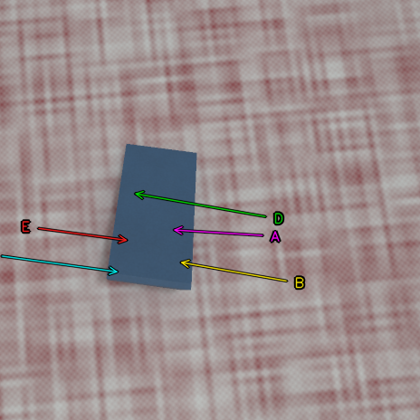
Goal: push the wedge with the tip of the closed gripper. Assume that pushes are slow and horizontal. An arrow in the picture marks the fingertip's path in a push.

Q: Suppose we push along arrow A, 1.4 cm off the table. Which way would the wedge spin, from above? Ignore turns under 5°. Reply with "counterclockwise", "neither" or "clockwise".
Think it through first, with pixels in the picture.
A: The push goes from (262, 235) to (174, 230).
In the picture, it goes mostly left.
The center of mass is at (152, 231).
The push's line passes through the center of mass.
Pushing left, through the center of mass, slides it with almost no turn.
Answer: neither
